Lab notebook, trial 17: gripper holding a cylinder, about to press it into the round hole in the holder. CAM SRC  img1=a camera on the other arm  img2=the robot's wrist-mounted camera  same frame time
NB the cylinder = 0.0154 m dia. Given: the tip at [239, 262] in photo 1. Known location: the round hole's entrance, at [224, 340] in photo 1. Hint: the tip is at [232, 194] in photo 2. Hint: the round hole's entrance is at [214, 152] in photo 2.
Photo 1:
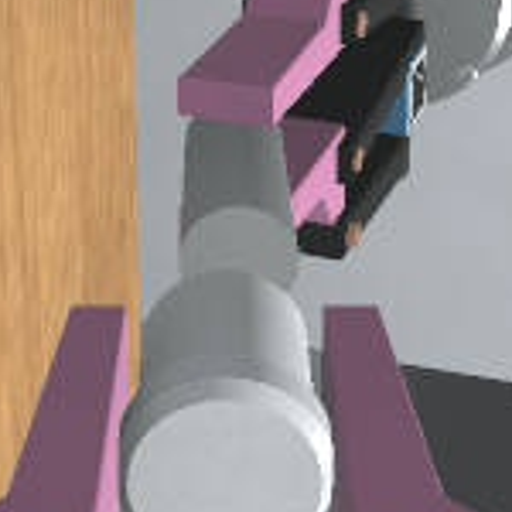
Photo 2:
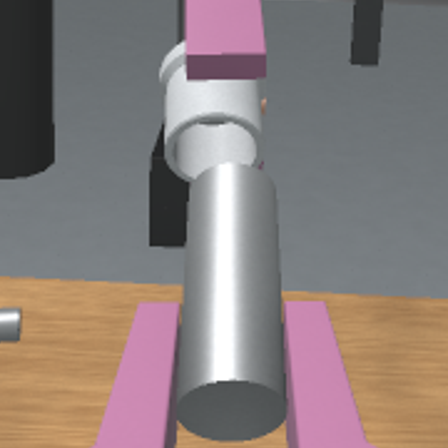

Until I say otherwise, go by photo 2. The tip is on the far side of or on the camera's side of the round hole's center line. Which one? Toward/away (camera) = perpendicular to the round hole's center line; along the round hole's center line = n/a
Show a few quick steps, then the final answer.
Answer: Photo 2: tip at [232, 194], round hole at [214, 152]
Photo 1: tip at [239, 262], round hole at [224, 340]
Let g be the gap along the axis, d the offset away from photo 2's camera, and s the offset to the right in photo 2
s ≈ 2.9 mm
In photo 2 it looks 7.5 mm out along the axis: 0.69 g + 0.72 d - 0.01 s = 7.5
In photo 1 it looks 1.8 mm across the axis (right is positive): -1.0 d + 0.03 s = 1.8
Solving: g = 12.7 mm, d = -1.7 mm
Answer: Camera's side
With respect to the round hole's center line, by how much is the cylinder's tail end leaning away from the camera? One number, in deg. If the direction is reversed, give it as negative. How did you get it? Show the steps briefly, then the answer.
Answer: If it were straight, the cylinder would be seen about 47° from end-on
It's seen about 47° from end-on
Its tail end leans 47 - 47 = 0°
Answer: 0
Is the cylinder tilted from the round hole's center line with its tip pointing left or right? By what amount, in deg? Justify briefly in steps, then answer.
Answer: Tip at [232, 194]
30 mm back along its center line: [232, 347]
If it were straight, that would be at [240, 345]
The difference has a component of 8.8 px left
At about 6.8 px/mm, that's 8.8 / 6.8 = 1.3 mm
Its tail end leans asin(1.3 / 30) = 2° that way, so its tip points right
Answer: Right, 2°
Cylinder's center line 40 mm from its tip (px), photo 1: [233, 140]
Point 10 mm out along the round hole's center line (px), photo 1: [224, 293]
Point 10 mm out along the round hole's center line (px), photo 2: [216, 191]
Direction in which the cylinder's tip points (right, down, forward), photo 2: [-0.03, -0.57, 0.82]
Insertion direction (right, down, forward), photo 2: [-0.07, -0.56, 0.83]
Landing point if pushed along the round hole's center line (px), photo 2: [230, 144]
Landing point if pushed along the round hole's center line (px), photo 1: [240, 319]
